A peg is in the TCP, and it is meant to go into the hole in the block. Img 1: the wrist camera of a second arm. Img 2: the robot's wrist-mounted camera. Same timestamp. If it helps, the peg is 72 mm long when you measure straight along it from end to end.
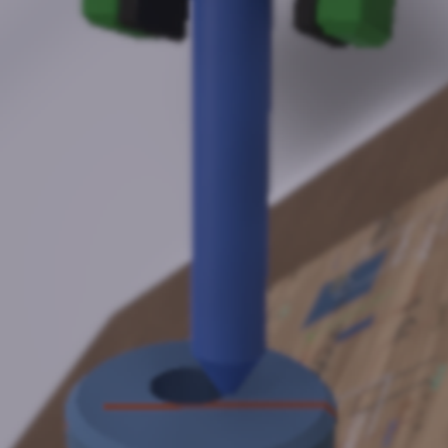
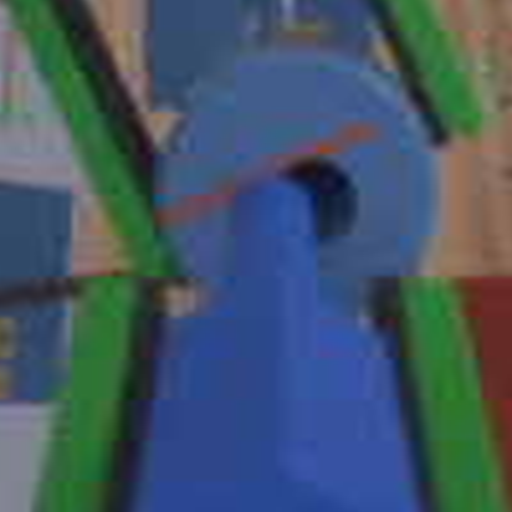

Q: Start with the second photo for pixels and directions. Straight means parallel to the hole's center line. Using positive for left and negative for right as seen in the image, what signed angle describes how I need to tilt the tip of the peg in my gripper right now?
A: -2°

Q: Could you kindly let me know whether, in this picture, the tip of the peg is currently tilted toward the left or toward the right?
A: The tip is tilted toward the left.

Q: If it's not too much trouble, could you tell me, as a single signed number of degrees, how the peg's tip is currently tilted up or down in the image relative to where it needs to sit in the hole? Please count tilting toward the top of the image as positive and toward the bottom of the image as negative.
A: +5°

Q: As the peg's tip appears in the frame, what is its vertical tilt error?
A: Tip tilted up
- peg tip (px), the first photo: (228, 392)
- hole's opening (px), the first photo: (190, 385)
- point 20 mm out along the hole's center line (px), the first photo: (188, 193)
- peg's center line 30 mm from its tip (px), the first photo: (231, 82)
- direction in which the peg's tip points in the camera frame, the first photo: [-0.01, 0.96, 0.28]
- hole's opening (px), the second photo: (314, 201)
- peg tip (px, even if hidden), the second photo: (269, 201)
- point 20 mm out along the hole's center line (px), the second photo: (313, 249)
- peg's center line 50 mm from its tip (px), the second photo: (270, 426)
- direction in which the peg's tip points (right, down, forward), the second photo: [-0.01, -0.11, 0.99]
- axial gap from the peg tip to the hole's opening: 0.2 mm
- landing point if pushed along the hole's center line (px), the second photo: (269, 200)
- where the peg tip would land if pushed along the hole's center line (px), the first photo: (228, 394)
